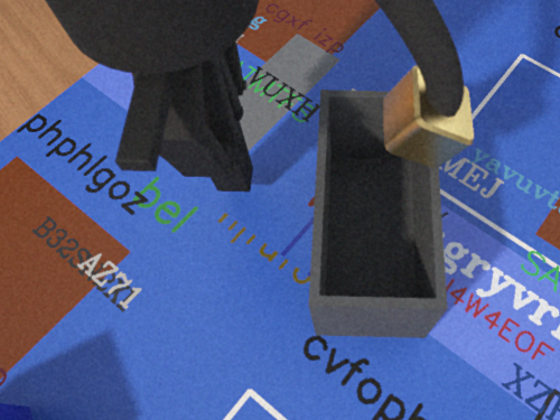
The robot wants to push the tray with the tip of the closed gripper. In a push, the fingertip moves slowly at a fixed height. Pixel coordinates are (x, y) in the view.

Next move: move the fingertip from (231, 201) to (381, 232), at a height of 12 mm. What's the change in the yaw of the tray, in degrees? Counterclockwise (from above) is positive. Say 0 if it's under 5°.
0
